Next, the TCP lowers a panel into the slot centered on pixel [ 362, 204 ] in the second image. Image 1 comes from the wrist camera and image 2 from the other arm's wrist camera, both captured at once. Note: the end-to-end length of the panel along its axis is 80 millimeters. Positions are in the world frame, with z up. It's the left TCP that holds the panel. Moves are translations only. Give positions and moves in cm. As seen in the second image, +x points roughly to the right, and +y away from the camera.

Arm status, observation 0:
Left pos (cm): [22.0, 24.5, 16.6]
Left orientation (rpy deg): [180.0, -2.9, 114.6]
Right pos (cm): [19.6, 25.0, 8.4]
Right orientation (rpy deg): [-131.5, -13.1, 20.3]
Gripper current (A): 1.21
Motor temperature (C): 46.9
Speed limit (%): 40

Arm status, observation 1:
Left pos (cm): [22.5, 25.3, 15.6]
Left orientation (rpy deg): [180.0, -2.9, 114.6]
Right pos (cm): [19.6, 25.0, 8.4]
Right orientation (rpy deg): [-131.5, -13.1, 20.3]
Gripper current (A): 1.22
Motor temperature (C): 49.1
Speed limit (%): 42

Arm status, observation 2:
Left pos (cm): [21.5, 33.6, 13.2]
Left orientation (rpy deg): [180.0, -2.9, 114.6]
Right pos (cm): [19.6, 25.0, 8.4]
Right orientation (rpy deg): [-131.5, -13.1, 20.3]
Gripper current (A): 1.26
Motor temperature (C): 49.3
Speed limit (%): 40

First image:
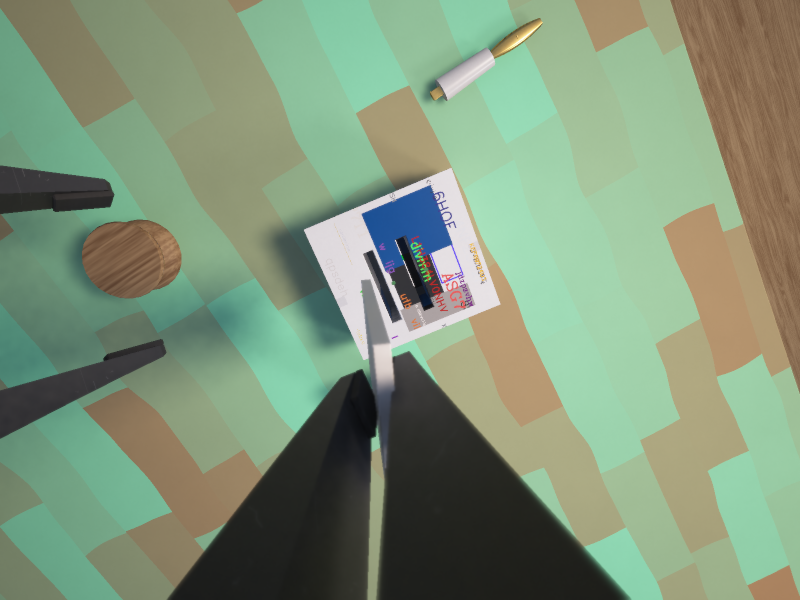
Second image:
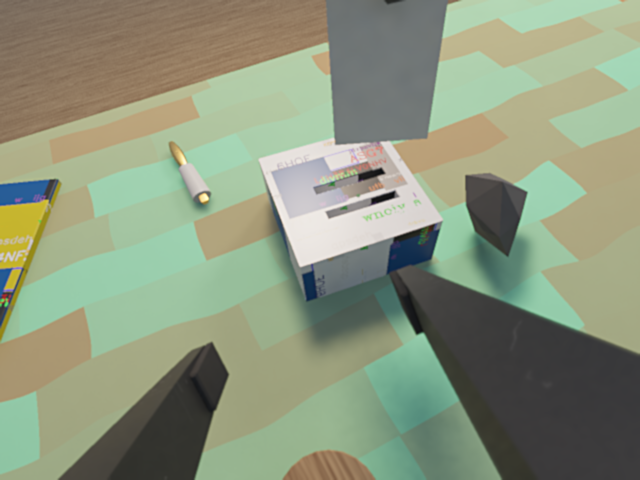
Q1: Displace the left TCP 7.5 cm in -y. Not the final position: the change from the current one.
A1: [0.0, -7.5, 0.0]
